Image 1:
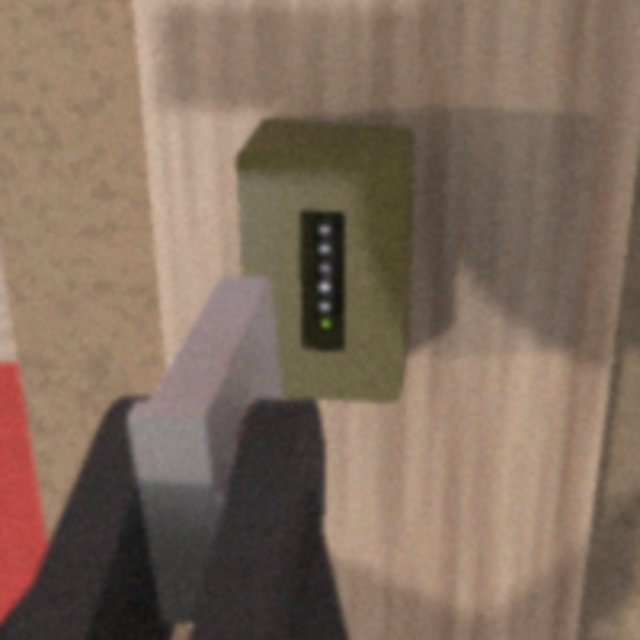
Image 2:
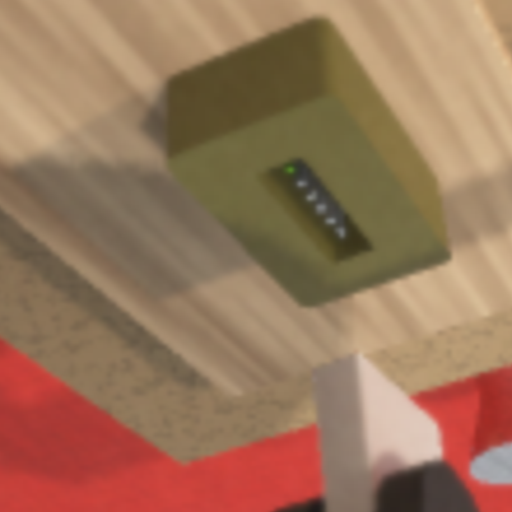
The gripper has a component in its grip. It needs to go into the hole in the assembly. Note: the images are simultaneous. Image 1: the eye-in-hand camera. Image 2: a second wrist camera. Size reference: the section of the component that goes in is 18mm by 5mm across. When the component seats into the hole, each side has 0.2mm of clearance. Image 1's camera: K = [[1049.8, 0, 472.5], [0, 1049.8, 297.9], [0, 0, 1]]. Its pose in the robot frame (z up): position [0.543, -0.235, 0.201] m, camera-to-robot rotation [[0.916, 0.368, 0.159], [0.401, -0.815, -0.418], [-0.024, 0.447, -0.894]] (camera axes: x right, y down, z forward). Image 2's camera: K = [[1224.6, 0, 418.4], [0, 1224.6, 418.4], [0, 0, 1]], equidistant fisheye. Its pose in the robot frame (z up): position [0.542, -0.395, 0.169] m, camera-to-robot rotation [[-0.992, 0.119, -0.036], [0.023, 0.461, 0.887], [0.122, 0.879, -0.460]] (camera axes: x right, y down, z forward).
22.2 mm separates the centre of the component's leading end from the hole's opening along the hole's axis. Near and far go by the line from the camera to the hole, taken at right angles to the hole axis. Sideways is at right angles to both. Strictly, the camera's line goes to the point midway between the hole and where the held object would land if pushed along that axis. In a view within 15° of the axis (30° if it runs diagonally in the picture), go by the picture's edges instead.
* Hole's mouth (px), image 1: [322, 283]
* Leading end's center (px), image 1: [253, 358]
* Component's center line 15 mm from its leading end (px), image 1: [215, 446]
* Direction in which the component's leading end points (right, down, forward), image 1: [0.02, -0.45, 0.89]
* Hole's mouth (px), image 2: [317, 213]
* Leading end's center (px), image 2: [377, 396]
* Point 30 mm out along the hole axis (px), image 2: [343, 470]
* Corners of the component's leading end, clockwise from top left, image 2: [309, 366], [358, 349], [439, 423], [395, 437]
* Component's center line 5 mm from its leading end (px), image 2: [383, 442]
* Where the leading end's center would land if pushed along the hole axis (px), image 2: [356, 214]
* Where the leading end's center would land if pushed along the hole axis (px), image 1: [293, 263]
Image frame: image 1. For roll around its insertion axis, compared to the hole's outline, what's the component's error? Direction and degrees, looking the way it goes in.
Counterclockwise 3°
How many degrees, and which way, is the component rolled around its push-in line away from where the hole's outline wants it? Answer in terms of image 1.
3° counterclockwise.
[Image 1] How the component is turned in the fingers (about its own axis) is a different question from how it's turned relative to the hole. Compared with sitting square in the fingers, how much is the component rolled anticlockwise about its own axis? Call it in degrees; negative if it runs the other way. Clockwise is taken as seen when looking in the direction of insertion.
0
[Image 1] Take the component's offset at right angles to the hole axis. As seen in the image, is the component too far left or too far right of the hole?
Too far left
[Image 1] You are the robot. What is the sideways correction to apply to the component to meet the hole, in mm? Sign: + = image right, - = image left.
+4.0 mm
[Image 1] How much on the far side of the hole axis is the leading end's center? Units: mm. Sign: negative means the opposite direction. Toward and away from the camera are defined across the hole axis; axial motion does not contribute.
-1.0
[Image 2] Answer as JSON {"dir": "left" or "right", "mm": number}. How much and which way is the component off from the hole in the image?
{"dir": "right", "mm": 4.0}
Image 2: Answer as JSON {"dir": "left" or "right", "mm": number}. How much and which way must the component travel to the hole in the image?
{"dir": "left", "mm": 4.0}
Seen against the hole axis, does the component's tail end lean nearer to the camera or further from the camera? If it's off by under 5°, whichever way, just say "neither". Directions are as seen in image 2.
neither
